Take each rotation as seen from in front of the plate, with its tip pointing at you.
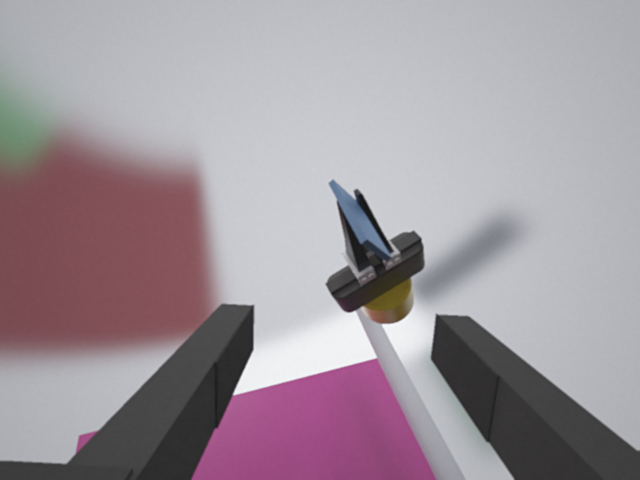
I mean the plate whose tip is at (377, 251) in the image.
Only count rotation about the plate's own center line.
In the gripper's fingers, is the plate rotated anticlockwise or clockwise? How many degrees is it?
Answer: Anticlockwise, 20°
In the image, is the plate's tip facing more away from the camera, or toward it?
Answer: Toward
